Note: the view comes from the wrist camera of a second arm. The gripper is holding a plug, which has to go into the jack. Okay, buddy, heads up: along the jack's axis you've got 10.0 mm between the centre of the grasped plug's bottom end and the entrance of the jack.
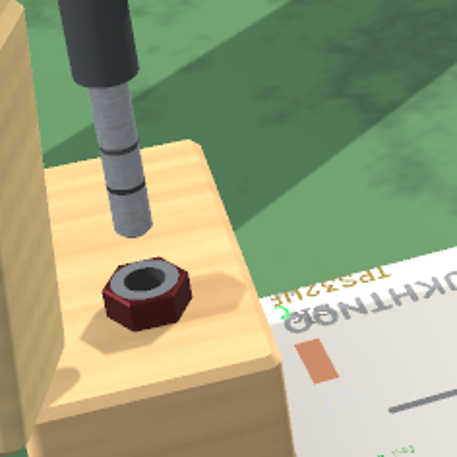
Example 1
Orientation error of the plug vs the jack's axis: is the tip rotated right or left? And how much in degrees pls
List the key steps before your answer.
Tip at (134, 230)
30 mm back along its center line: (105, 72)
If it were straight, that would be at (104, 72)
The difference has a component of 1.5 px right
At about 6.47 px/mm, that's 1.5 / 6.47 = 0.2 mm
Its upper end leans asin(0.2 / 30) = 0° that way
Answer: 0 deg
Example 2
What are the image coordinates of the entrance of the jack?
(144, 279)
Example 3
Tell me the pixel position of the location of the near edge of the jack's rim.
(146, 291)
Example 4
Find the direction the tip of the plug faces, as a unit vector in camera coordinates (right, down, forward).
[0.05, 0.84, 0.54]
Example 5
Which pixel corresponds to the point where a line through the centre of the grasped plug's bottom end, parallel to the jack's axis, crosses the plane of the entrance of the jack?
(143, 280)
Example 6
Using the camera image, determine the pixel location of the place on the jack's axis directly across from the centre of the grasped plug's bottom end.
(135, 230)
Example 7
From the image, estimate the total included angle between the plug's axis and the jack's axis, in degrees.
0
